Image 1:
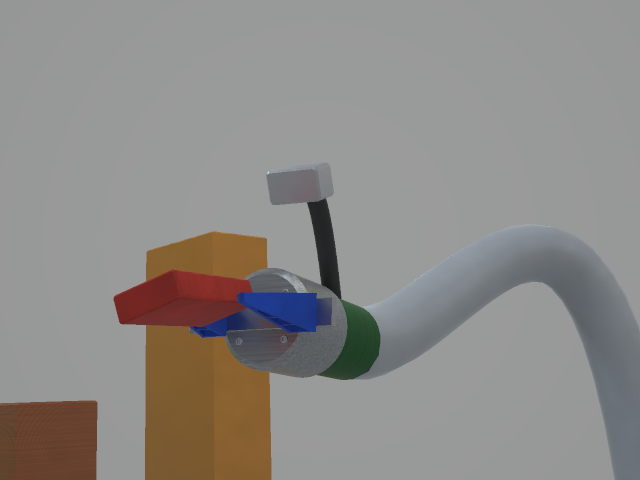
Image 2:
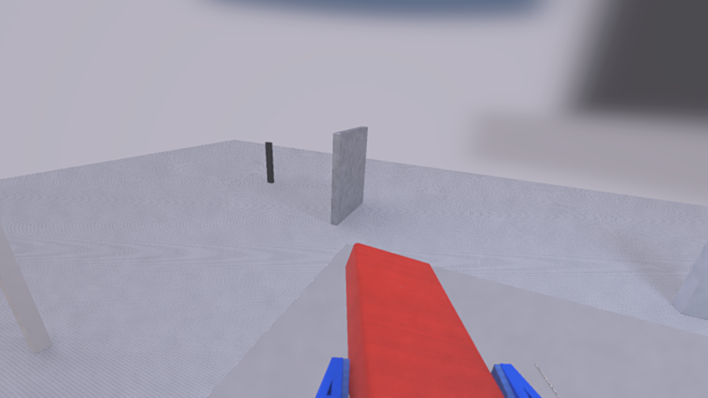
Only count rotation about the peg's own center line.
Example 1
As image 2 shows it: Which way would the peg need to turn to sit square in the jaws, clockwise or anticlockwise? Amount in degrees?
17 degrees anticlockwise
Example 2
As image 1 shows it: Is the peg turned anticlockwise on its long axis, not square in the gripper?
Yes
